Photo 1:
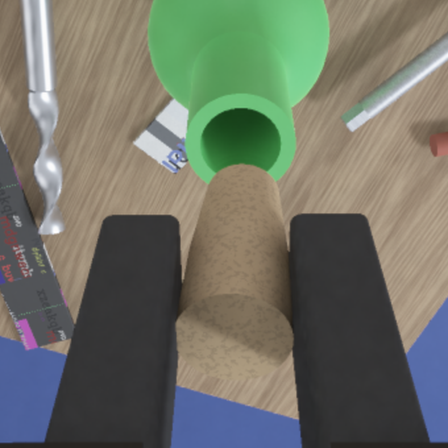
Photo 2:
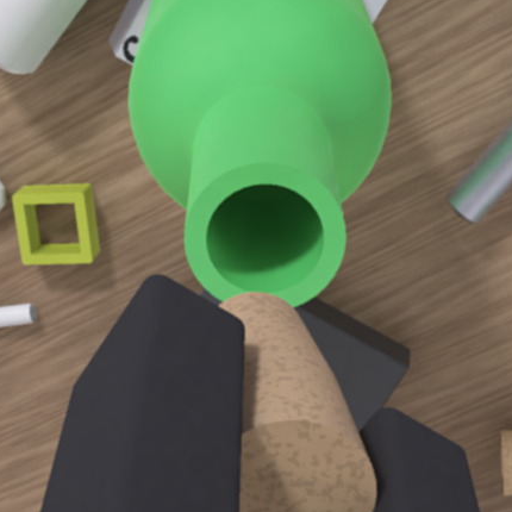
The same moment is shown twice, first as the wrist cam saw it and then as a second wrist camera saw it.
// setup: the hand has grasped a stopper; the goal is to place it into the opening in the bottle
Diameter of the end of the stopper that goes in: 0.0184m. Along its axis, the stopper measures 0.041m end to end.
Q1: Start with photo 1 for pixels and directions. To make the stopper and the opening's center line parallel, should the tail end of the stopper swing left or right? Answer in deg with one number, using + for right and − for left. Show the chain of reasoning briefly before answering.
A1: Tip at (242, 194)
30 mm back along its center line: (236, 293)
If it were straight, that would be at (245, 281)
The difference has a component of 9.0 px left
At about 5.81 px/mm, that's 9.0 / 5.81 = 1.5 mm
Its tail end leans asin(1.5 / 30) = 3° that way, so its tip points right
=> 3
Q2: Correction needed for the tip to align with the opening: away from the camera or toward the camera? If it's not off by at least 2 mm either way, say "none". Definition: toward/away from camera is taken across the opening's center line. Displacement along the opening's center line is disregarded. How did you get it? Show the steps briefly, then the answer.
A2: Photo 1: tip at (242, 194), opening at (240, 145)
Photo 2: tip at (253, 340), opening at (265, 239)
Let g be the gap along the axis, d the offset away from photo 1's camera, and s the offset to the right in photo 1
s ≈ 0.3 mm
In photo 1 it looks 9.9 mm out along the axis: 0.45 g + 0.9 d = 9.9
In photo 2 it looks 13.8 mm out along the axis: 0.39 g - 0.76 d - 0.52 s = 13.8
Solving: g = 29.0 mm, d = -3.5 mm
=> away
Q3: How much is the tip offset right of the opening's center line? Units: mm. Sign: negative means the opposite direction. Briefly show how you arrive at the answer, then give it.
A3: Tip at (242, 194), opening at (240, 145)
Gap along the axis ≈ 29.3 mm
Pushed straight in, it lands at (241, 131)
Its miss has a component of 1.2 px right
Scale that way ≈ 4.31 px/mm
Offset = 1.2 / 4.31 = 0.3 mm
=> 0.3
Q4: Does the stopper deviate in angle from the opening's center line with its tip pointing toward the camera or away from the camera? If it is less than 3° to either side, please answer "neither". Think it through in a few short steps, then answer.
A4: If it were straight, the stopper would be seen about 30° from end-on
It's seen about 35° from end-on
Its tail end leans 35 - 30 = 5° away from the camera, so its tip points toward the camera
=> toward
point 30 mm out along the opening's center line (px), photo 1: (241, 211)
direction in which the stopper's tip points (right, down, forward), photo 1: [0.07, -0.60, 0.80]
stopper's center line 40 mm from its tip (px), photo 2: (287, 492)
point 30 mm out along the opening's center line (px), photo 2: (268, 324)
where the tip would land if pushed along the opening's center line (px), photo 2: (252, 255)
